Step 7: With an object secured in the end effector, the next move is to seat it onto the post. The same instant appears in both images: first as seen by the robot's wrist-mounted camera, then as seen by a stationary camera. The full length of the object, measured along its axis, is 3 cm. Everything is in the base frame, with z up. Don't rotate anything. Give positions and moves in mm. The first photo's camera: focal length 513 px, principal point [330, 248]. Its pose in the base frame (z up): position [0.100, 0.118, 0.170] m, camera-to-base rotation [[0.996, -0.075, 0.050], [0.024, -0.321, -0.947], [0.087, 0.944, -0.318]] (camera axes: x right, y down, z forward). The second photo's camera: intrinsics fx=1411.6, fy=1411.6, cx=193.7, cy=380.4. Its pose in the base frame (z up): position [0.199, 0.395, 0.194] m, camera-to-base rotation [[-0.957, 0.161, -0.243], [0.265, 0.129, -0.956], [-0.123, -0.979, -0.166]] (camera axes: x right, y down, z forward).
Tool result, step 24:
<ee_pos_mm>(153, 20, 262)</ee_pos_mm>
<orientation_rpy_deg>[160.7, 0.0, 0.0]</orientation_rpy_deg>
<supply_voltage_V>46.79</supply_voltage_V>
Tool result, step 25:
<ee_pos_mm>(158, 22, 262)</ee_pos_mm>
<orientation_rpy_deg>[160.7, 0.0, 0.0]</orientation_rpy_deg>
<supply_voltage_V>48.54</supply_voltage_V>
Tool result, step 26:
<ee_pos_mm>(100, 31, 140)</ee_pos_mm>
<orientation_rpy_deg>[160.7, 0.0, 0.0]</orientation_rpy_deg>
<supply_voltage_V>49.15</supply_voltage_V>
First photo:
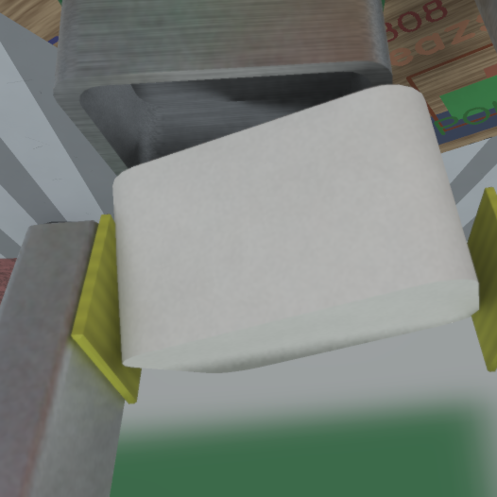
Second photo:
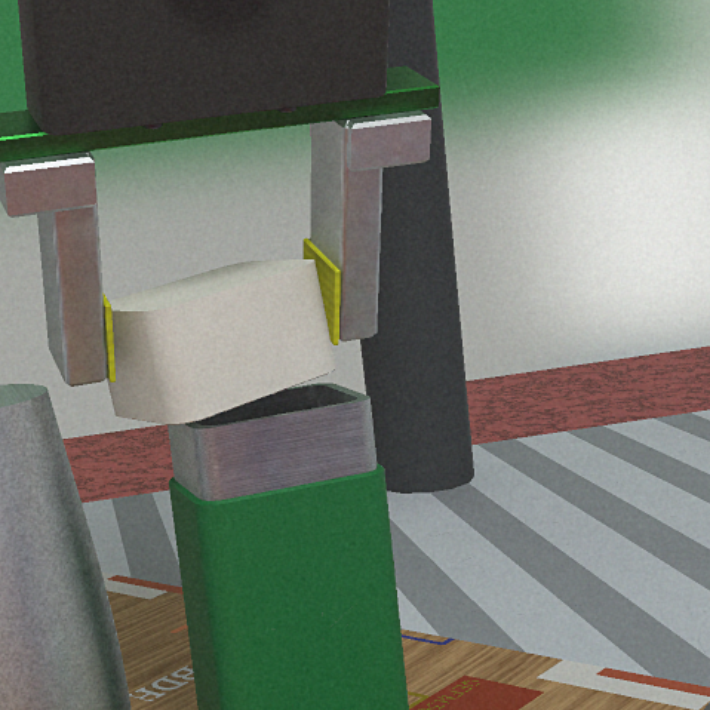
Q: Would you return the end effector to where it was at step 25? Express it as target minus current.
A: (58, -9, 122)
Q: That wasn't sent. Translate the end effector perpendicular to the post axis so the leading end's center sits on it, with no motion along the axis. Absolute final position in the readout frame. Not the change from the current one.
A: (92, 42, 140)
